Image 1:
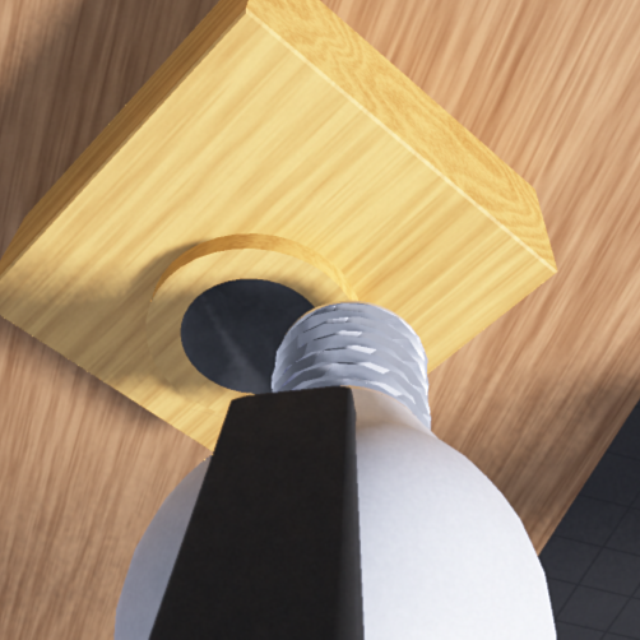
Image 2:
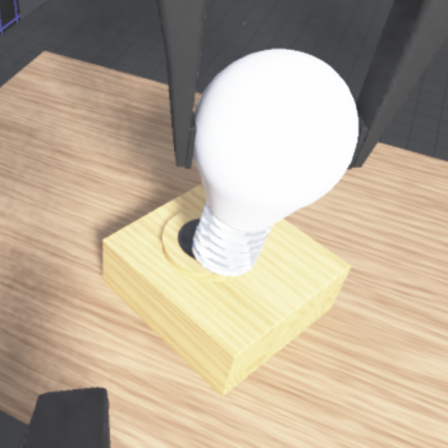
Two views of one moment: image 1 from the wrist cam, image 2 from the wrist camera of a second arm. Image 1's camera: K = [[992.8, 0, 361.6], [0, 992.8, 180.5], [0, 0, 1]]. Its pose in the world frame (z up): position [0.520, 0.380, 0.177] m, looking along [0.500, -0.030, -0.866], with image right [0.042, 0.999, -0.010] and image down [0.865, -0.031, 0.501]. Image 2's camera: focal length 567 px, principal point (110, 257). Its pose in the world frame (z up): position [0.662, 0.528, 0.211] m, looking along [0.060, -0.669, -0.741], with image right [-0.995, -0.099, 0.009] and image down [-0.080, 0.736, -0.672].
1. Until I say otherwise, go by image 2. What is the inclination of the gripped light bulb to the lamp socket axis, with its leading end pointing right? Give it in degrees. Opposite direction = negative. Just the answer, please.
-7

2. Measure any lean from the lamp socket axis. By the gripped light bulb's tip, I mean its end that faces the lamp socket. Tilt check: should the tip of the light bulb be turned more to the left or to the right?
right

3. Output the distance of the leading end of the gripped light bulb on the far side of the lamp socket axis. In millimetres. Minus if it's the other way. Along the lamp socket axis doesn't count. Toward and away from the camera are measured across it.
-17.4
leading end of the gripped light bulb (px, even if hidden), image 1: (351, 361)
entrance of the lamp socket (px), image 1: (253, 338)
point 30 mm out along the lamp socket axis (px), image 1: (234, 460)
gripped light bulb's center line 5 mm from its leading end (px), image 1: (350, 378)
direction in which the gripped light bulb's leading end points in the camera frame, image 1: [0.03, -0.40, 0.92]
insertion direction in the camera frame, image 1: [0.01, -0.50, 0.87]
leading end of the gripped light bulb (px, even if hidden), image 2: (222, 253)
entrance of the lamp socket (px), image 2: (208, 239)
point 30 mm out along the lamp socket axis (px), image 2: (218, 186)
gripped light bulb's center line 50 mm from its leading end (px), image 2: (264, 151)
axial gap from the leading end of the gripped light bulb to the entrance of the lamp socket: 11.7 mm
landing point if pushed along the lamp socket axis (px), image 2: (218, 272)
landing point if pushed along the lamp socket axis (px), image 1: (353, 319)

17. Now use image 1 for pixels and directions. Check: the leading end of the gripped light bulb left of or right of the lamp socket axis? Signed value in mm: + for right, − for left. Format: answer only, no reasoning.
17.6

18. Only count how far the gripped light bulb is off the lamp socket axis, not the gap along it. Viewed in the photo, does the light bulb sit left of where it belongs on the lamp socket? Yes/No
No

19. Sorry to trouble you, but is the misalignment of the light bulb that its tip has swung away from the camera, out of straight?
Yes

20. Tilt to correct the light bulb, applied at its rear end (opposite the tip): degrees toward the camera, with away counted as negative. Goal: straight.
-7°
